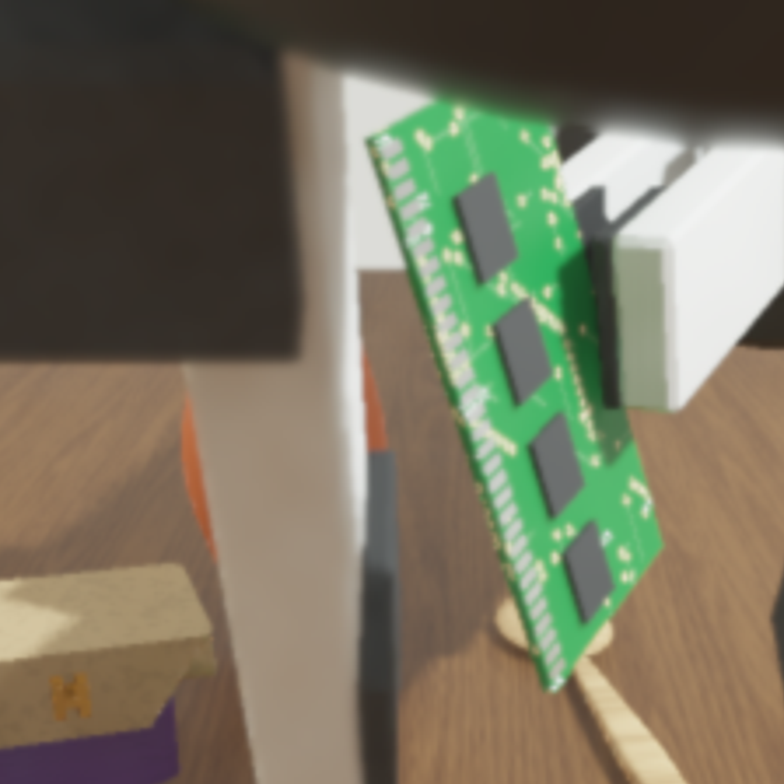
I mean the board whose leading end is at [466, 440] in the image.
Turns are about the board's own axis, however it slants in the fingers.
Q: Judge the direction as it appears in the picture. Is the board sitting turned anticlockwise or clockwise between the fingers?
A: Anticlockwise

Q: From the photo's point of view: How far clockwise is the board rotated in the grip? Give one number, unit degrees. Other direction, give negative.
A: -13

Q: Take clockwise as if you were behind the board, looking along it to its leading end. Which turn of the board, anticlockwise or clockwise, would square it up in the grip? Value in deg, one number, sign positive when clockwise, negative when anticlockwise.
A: -13
